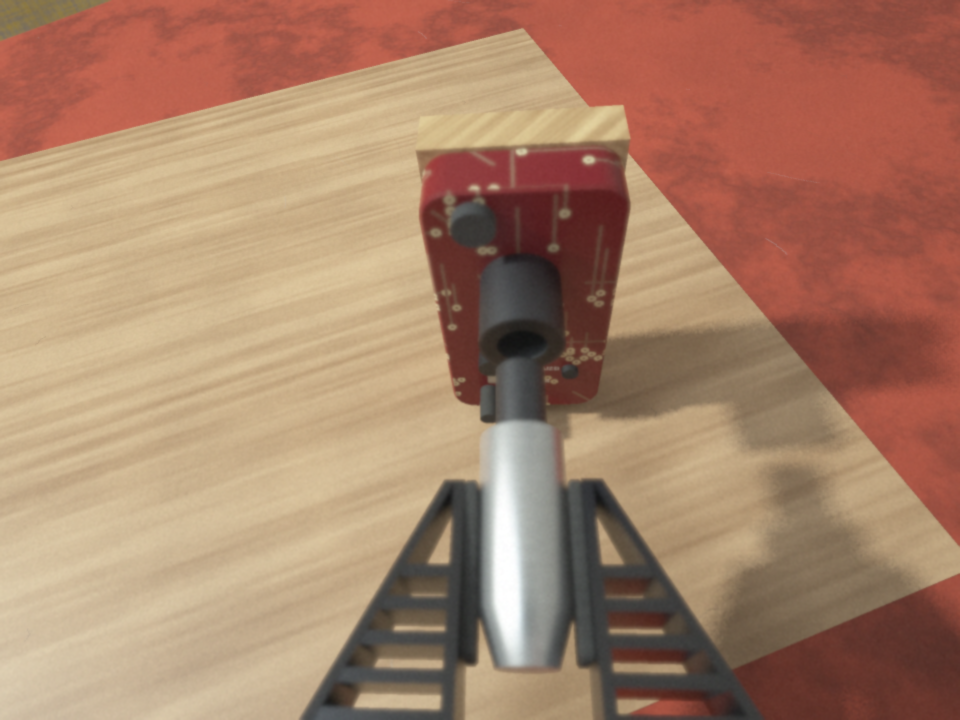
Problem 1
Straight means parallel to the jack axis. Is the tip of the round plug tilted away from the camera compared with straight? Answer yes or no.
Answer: no

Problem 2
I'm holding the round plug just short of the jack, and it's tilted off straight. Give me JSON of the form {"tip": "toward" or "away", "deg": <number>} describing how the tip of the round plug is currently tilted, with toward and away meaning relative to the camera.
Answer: {"tip": "toward", "deg": 2}

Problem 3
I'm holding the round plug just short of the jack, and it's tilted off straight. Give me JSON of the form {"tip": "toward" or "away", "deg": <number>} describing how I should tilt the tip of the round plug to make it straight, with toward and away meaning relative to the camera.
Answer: {"tip": "away", "deg": 2}
